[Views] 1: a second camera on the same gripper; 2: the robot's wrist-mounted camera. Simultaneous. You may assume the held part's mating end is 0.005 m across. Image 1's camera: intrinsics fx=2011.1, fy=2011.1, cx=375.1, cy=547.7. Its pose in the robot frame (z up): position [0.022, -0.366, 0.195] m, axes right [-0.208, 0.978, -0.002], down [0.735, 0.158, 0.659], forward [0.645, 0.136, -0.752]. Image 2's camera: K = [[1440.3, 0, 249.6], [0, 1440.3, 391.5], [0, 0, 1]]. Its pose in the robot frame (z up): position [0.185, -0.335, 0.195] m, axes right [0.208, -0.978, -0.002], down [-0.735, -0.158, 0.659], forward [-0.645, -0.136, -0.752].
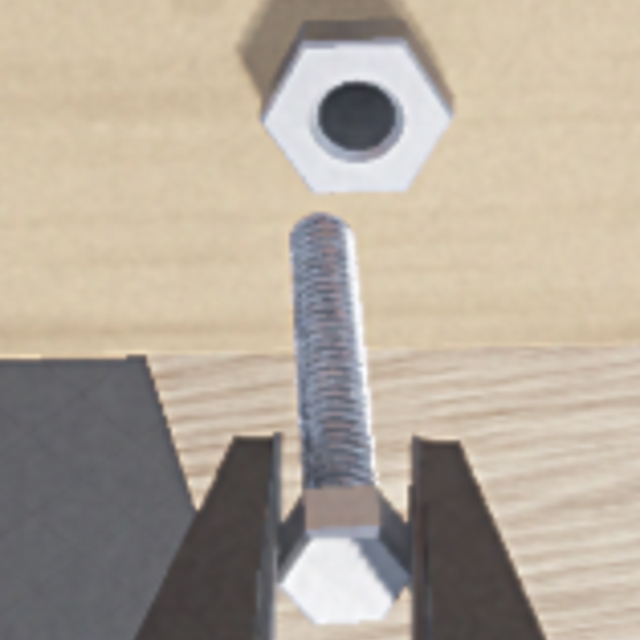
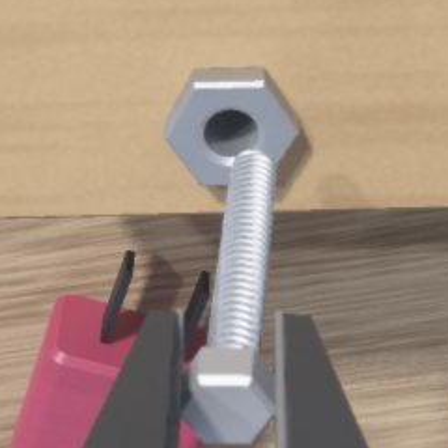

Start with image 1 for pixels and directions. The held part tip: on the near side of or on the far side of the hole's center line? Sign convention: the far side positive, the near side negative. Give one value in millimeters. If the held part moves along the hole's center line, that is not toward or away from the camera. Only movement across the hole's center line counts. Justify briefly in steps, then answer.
Image 1: tip at [321, 237], hole at [356, 120]
Image 2: tip at [254, 168], hole at [231, 137]
Let g be the gap along the axis, d the offset away from image 1's camera, and s the offset to the right in image 1
s ≈ -2.5 mm
In image 1 it looks 8.8 mm out along the axis: 0.49 g + 0.87 d + 0.01 s = 8.8
In image 2 it looks 3.2 mm out along the axis: 0.52 g - 0.86 d - 0.01 s = 3.2
Solving: g = 11.8 mm, d = 3.5 mm
=> 3.5
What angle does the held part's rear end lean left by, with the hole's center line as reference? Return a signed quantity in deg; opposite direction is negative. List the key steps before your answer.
Tip at [321, 237]
30 mm back along its center line: [339, 487]
If it were straight, that would be at [310, 488]
The difference has a component of 28.5 px right
At about 15.4 px/mm, that's 28.5 / 15.4 = 1.9 mm
Its rear end leans asin(1.9 / 30) = 4° that way, so its tip points left
=> -4
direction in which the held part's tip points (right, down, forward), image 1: [-0.06, -0.66, 0.75]
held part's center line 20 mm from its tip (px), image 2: [241, 281]
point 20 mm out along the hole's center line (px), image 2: [228, 238]
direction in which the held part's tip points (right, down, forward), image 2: [0.06, -0.66, 0.75]
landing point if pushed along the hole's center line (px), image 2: [254, 111]
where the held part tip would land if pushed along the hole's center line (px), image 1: [324, 157]
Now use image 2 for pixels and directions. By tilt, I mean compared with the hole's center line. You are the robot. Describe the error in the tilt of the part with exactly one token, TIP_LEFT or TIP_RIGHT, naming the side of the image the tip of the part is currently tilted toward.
TIP_RIGHT
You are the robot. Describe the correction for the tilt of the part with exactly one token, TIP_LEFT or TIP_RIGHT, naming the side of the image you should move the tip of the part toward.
TIP_LEFT
